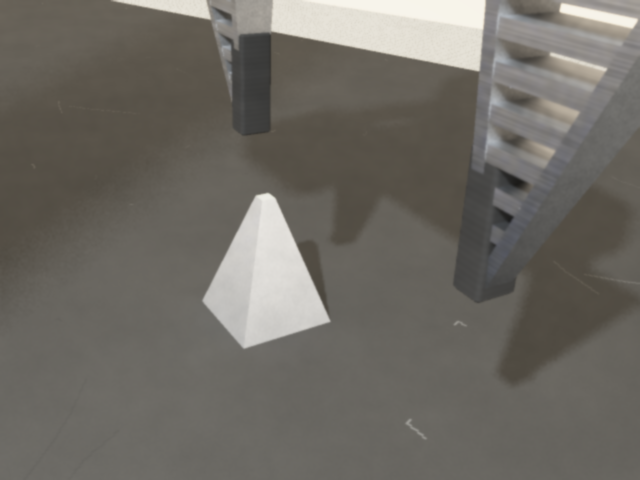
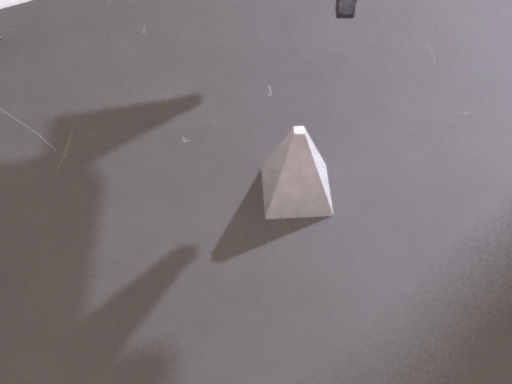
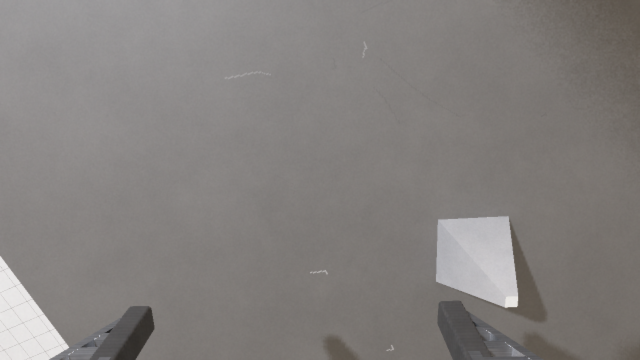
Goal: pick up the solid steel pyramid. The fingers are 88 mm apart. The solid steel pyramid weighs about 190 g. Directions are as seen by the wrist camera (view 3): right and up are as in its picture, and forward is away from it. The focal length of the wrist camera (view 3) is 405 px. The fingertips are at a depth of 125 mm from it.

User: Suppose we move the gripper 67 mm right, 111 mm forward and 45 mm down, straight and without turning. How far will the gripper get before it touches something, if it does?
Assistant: About 130 mm

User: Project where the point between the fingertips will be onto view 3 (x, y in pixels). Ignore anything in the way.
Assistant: [421, 329]
